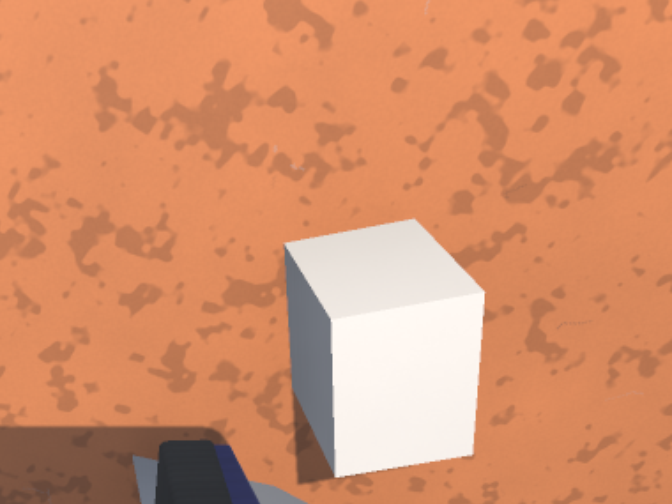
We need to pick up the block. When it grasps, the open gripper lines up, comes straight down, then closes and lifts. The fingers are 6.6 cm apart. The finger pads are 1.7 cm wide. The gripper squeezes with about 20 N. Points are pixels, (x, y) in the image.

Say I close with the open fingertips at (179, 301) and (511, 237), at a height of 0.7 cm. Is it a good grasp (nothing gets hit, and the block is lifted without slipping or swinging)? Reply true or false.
true
